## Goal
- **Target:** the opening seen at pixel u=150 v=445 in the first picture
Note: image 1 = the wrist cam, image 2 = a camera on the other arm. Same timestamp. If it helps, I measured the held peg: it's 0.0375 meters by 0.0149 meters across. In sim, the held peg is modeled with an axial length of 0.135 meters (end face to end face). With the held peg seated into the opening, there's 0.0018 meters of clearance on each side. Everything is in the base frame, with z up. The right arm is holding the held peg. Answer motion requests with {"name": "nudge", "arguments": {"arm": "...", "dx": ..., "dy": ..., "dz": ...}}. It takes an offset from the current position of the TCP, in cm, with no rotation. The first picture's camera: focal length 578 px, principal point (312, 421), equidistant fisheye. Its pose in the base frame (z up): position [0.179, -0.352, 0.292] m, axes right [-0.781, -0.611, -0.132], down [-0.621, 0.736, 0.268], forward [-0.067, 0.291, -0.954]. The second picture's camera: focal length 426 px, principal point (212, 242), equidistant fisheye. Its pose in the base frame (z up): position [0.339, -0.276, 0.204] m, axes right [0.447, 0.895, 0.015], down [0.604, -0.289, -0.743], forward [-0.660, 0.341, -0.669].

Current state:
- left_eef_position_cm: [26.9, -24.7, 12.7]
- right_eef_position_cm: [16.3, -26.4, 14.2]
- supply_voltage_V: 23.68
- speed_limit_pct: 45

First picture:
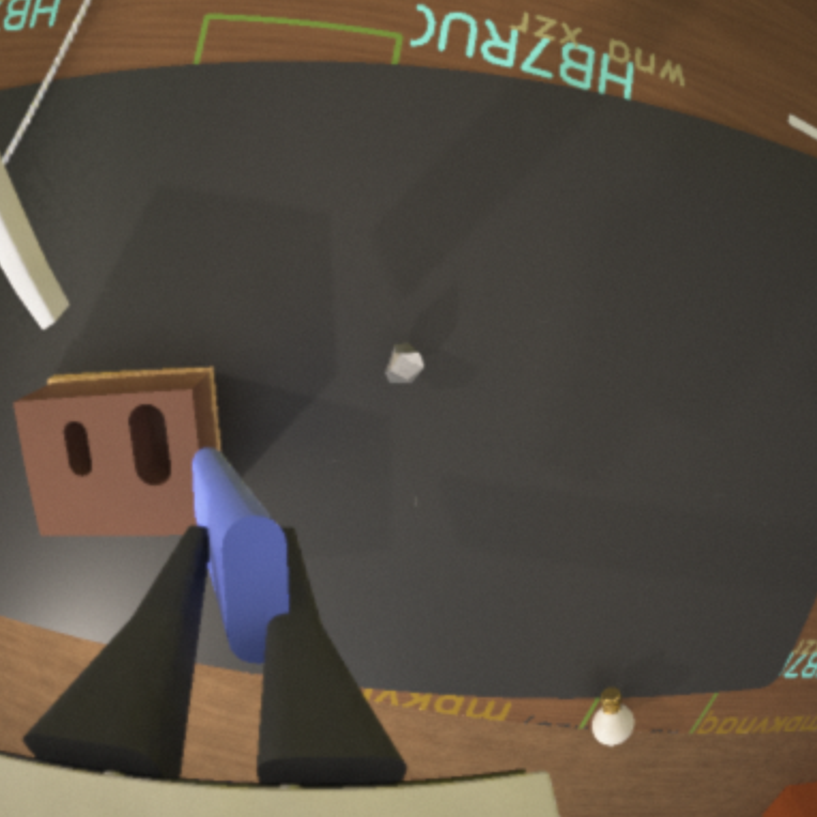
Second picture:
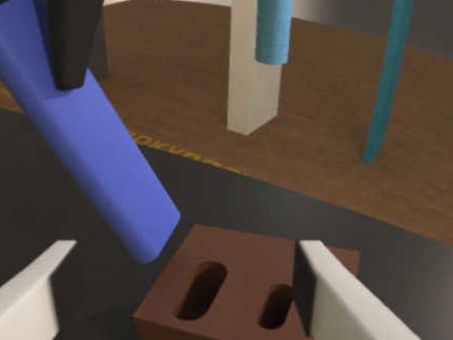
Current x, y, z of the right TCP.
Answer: [16.3, -26.4, 14.2]
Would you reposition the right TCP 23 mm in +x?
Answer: {"name": "nudge", "arguments": {"arm": "right", "dx": 2.3, "dy": 0.0, "dz": 0.0}}
